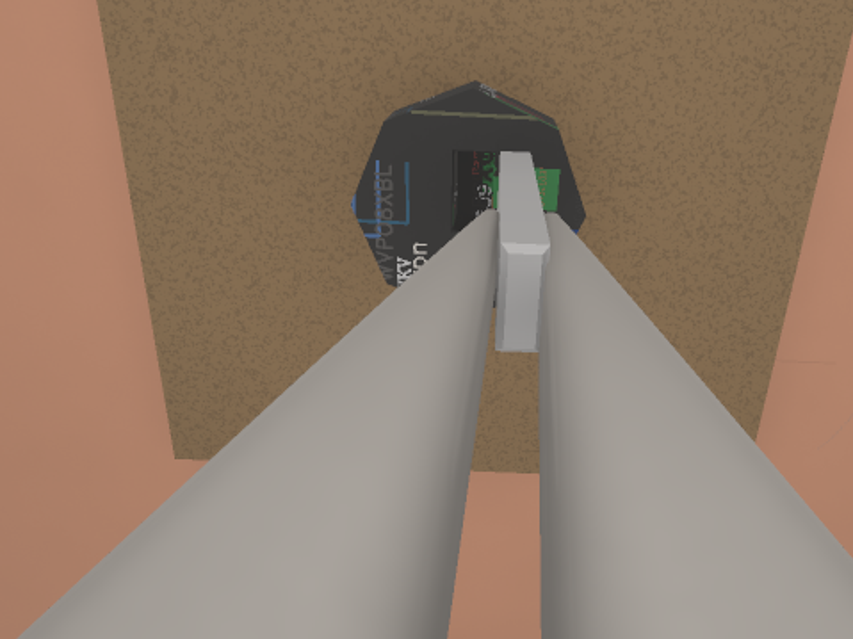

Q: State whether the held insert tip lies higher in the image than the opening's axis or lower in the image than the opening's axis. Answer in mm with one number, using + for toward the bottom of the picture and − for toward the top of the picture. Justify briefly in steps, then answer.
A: Leading end at [513, 187], opening at [473, 193]
Gap along the axis ≈ 1.6 mm
Pushed straight in, it lands at [513, 185]
Its miss has a component of 8.2 px toward the top of the picture
Scale that way ≈ 4.72 px/mm
Offset = 8.2 / 4.72 = 1.7 mm
Final answer: -1.7
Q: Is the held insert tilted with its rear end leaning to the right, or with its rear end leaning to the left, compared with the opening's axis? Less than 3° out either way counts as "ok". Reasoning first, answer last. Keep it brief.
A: Leading end at [513, 187]
50 mm back along its center line: [520, 278]
If it were straight, that would be at [518, 279]
The difference has a component of 1.7 px to the right
At about 7.37 px/mm, that's 1.7 / 7.37 = 0.2 mm
Its rear end leans asin(0.2 / 50) = 0° that way
Final answer: ok
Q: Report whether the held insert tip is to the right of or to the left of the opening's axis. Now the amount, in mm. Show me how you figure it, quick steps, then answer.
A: Leading end at [513, 187], opening at [473, 193]
Gap along the axis ≈ 1.6 mm
Pushed straight in, it lands at [513, 185]
Its miss has a component of 39.9 px to the right
Scale that way ≈ 4.82 px/mm
Offset = 39.9 / 4.82 = 8.3 mm
Final answer: Right, 8.3 mm
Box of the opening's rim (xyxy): [452, 151, 494, 233]
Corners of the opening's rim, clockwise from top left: [454, 151], [494, 153], [491, 233], [452, 231]
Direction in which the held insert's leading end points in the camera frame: [0.00, -0.39, 0.92]
